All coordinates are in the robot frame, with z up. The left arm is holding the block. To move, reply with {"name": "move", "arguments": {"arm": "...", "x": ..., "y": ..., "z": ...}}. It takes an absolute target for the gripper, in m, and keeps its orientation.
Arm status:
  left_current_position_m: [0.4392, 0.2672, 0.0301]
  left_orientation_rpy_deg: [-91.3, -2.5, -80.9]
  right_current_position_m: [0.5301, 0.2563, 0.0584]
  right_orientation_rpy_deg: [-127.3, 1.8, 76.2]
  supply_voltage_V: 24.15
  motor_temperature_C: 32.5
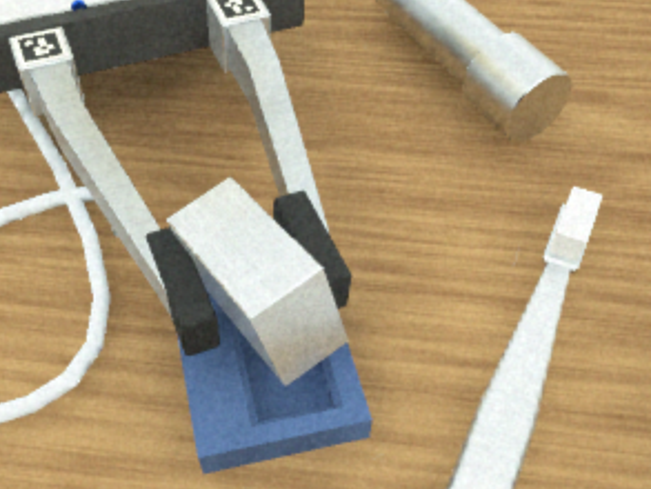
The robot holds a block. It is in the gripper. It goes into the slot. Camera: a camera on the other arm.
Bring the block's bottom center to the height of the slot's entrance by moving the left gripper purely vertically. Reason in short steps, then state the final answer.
Now at [0.4392, 0.2672, 0.0301]
Move by [0.0000, 0.0000, -0.0093]
x: 0.4392 + 0.0000 = 0.4392
y: 0.2672 + 0.0000 = 0.2672
z: 0.0301 - 0.0093 = 0.0208
So: {"name": "move", "arguments": {"arm": "left", "x": 0.4392, "y": 0.2672, "z": 0.0208}}
